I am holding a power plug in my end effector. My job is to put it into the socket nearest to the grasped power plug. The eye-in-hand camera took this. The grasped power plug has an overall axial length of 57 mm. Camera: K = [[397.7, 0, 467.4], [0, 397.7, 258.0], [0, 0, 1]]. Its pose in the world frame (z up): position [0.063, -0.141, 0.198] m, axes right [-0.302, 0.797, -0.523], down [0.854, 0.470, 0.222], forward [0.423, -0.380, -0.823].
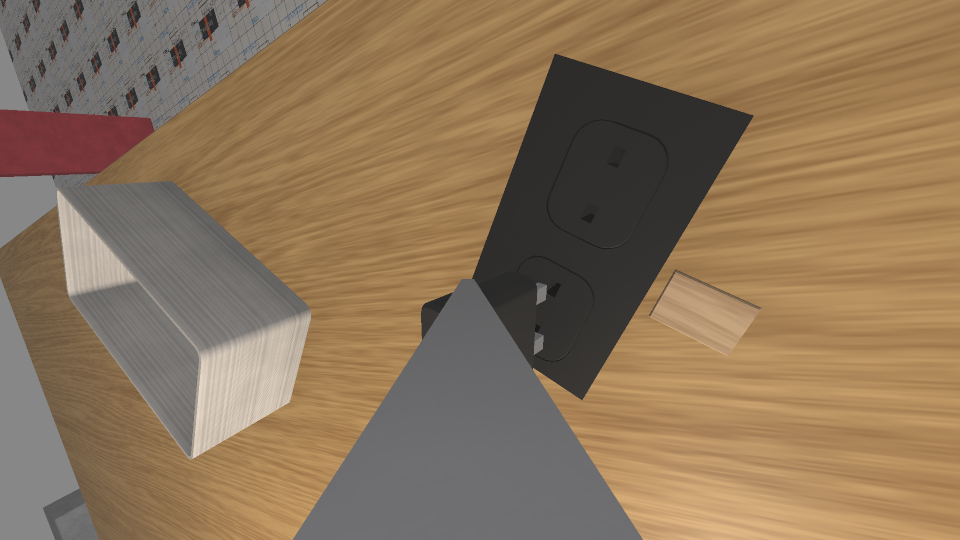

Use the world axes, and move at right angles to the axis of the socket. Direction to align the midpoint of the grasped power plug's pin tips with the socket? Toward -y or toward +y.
-y

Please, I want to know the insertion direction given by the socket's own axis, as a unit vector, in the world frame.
[0.00, 0.00, -1.00]

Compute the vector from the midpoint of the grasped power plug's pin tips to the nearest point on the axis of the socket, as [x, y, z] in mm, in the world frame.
[0.9, -1.7, 0.0]

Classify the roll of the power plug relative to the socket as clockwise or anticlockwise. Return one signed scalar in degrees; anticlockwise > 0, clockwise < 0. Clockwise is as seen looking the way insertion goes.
19.3

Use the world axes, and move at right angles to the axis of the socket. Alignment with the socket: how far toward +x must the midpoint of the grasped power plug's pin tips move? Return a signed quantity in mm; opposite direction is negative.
0.9

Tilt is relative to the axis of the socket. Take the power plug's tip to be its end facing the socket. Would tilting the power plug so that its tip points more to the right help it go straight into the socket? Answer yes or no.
no
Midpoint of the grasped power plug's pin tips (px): (541, 315)
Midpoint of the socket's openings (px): (543, 309)
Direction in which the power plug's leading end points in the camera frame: [0.68, -0.22, 0.70]
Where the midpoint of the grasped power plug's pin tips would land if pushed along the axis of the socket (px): (547, 310)
